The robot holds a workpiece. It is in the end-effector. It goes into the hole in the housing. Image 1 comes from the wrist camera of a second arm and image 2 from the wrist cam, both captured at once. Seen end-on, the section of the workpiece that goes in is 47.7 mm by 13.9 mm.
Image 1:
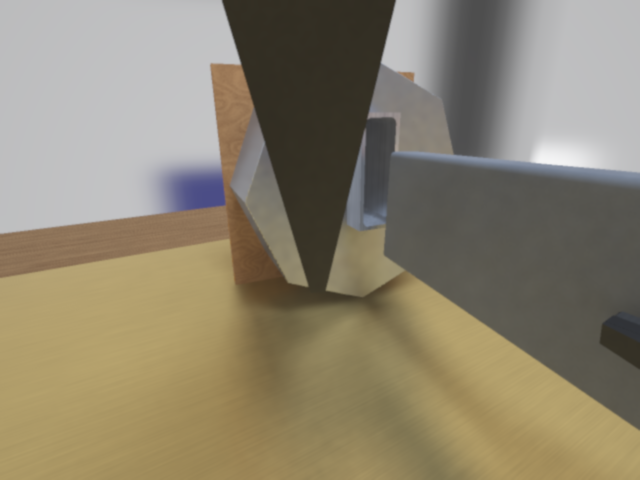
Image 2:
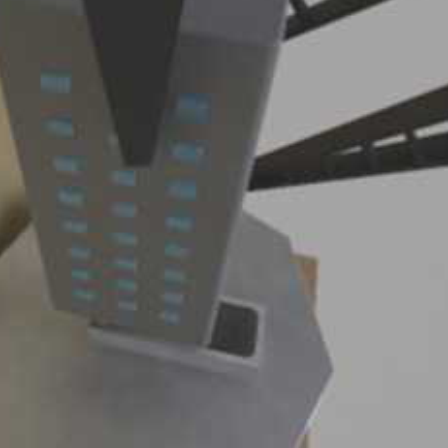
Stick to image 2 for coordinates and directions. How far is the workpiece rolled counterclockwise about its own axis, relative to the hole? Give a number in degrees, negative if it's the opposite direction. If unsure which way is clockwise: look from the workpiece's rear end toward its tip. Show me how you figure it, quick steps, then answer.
Across its tip, its midline runs from (59,287) to (210,326)
Matched to the hole, that would run from (59,289) to (210,324)
So it's rolled about 1° clockwise
Answer: -1

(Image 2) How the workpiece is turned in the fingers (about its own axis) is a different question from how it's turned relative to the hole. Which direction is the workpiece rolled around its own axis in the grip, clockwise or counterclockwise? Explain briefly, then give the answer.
Across its tip, its midline runs from (59,287) to (210,326)
Square in the fingers, that would run from (55,308) to (210,305)
So it's rolled about 16° clockwise
Answer: Clockwise

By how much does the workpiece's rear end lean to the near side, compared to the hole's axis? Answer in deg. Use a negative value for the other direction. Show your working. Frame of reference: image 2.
Tip at (133,306)
50 mm back along its center line: (133,218)
If it were straight, that would be at (130,228)
The difference has a component of 10.2 px to the far side
At about 3.81 px/mm, that's 10.2 / 3.81 = 2.7 mm
Its rear end leans asin(2.7 / 50) = 3° that way, so its tip points to the near side
Answer: -3

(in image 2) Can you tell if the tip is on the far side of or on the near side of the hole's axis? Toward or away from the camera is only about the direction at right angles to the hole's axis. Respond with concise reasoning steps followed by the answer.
Image 2: tip at (133,306), hole at (178,315)
Image 1: tip at (399,205), hole at (379,174)
Let g be the gap along the axis, d the offset away from image 2's camera, and s the offset to the right in image 2
s ≈ -13.9 mm
In image 2 it looks 0.4 mm out along the axis: 0.34 g + 0.94 d + 0.09 s = 0.4
In image 1 it looks 12.3 mm out along the axis: 0.55 g - 0.77 d - 0.33 s = 12.3
Solving: g = 10.9 mm, d = -2.2 mm
Answer: Near side
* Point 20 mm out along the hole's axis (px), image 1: (405,179)
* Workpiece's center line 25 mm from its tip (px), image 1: (435,219)
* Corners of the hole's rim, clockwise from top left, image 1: (365,117), (396,117), (391,223), (363,227)
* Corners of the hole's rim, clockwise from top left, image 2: (108,275), (259,309), (254,360), (95,322)
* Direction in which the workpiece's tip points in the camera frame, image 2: [0.00, 0.67, 0.74]
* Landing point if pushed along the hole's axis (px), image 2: (133,319)
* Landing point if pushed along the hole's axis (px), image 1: (386,201)
